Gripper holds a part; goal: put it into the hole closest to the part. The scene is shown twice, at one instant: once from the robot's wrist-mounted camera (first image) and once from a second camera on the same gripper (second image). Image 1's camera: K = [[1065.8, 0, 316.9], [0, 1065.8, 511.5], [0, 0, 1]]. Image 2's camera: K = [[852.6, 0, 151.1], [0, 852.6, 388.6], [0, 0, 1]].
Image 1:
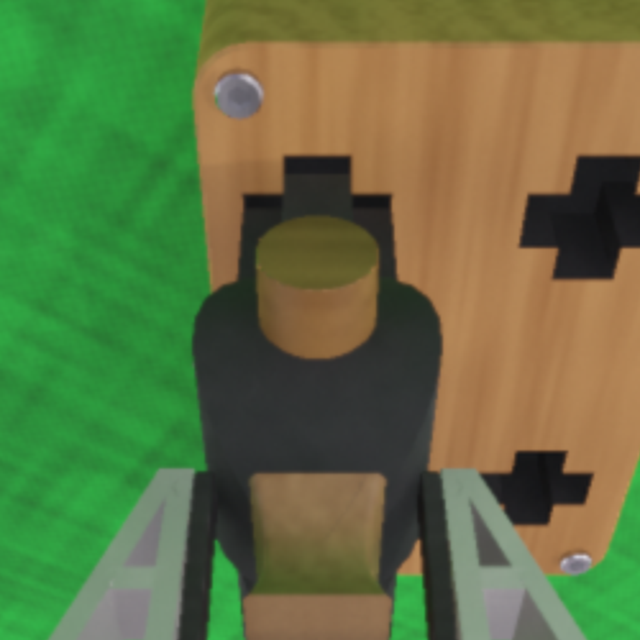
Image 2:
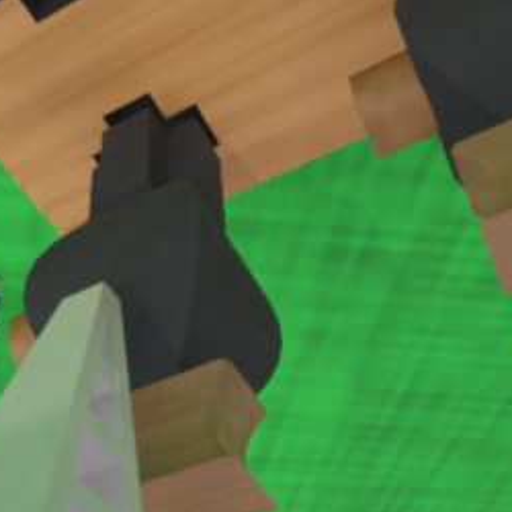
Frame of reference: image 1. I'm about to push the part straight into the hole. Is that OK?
Yes. It's lined up and straight, so slide it straight in.
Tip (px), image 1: x=317, y=235
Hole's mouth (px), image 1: x=317, y=221
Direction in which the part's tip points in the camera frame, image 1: [0.00, -0.77, 0.64]
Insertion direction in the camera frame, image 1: [0.00, -0.77, 0.64]
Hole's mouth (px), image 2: x=155, y=150
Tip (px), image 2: x=155, y=161
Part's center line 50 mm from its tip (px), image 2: x=157, y=412
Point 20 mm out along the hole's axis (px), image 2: x=156, y=232
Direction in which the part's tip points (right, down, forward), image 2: [0.00, -0.77, 0.64]
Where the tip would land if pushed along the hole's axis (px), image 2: x=155, y=150
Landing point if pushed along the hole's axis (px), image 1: x=317, y=221
